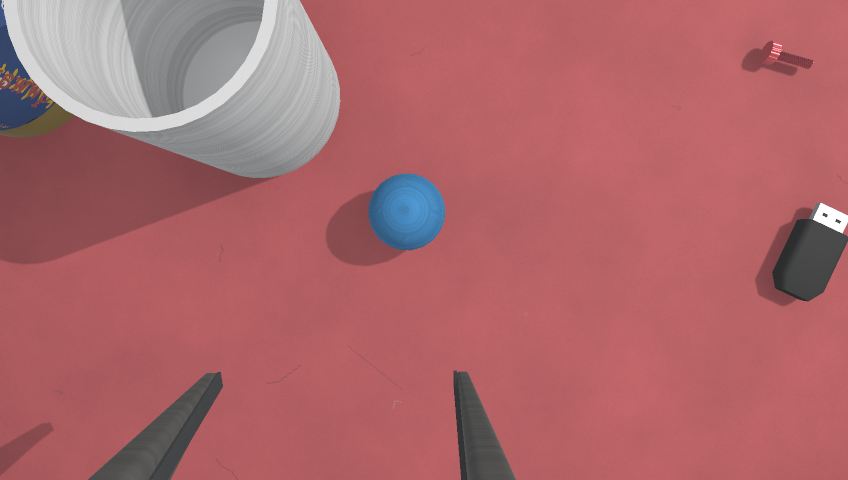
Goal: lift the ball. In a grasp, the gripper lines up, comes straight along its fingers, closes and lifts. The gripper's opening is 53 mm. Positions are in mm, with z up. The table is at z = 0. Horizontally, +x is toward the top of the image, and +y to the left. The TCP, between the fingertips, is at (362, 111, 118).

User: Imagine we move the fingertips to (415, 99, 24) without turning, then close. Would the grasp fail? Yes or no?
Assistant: Yes
